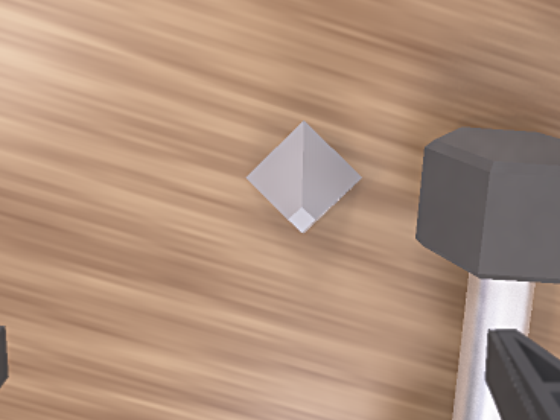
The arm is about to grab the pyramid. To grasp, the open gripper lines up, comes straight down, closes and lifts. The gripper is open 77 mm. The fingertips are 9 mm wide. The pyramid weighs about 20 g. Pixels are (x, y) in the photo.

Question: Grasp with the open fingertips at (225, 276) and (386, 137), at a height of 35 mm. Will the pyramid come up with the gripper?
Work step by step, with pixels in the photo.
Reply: Way in: clear.
The fingers overlap it by 15 mm from their tips.
Width at the pads: 14 mm
Once gripped, the pads press on it about 15° from head-on.
Weight: about 20 g
Center of mass: (303, 188), 2 mm horizontally from the middle of where it's gripped
The pads can hold that.
Answer: Yes
